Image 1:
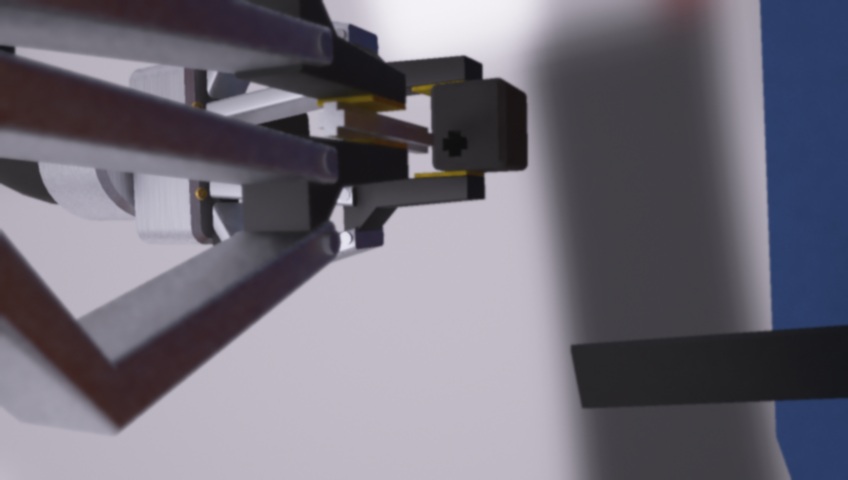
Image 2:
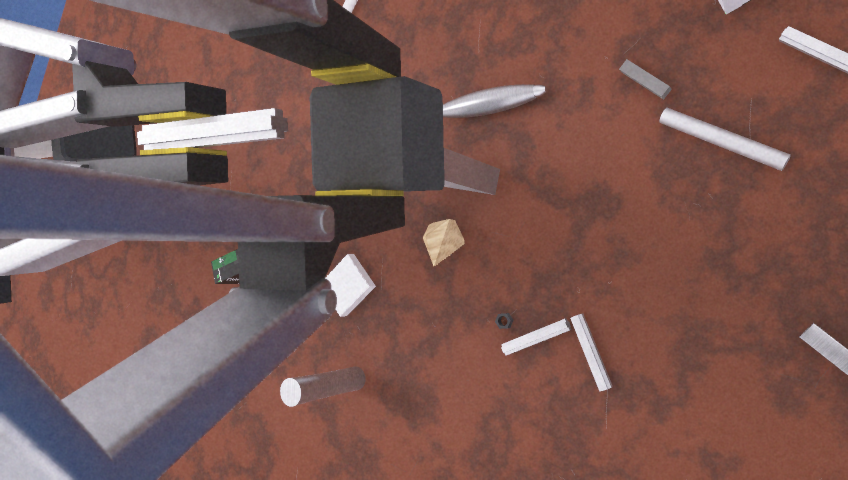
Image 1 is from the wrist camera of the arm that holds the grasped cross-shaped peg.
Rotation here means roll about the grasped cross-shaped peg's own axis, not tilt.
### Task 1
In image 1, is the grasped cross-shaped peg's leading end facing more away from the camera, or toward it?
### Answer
Away
